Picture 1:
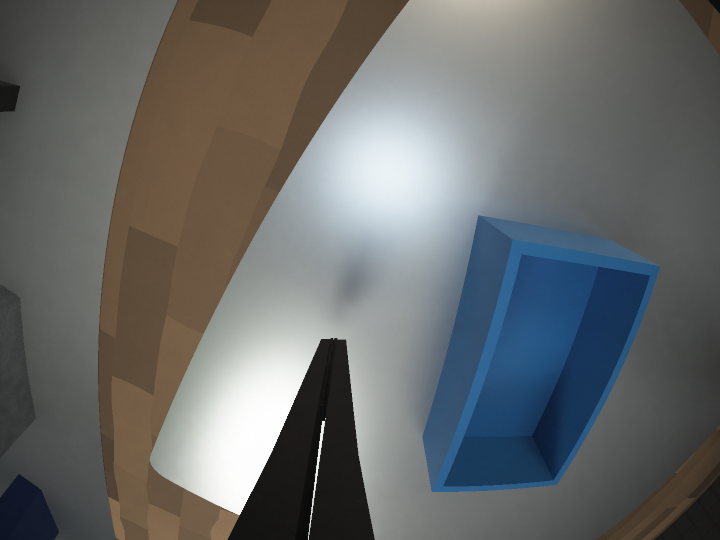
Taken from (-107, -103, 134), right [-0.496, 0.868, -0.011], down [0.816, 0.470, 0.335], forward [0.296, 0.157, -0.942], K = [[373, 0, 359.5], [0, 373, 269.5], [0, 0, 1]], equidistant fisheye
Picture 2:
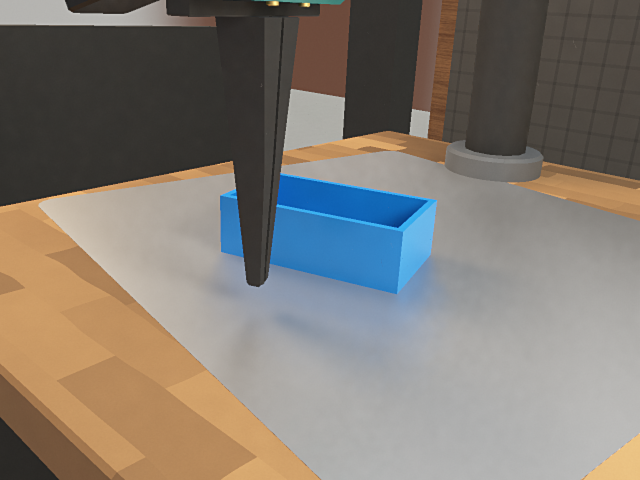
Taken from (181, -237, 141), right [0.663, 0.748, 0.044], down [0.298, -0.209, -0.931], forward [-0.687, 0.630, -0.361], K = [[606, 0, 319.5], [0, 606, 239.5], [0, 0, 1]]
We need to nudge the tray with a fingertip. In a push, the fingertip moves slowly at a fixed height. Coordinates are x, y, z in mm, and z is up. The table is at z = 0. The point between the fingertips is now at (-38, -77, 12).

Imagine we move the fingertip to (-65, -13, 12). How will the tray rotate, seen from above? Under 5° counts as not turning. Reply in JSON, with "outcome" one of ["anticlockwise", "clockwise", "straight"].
{"outcome": "straight"}

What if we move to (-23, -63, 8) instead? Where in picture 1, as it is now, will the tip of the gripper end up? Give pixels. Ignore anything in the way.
(347, 379)

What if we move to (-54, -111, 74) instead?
(204, 366)

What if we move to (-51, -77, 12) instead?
(351, 318)

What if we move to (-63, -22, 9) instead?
(483, 350)
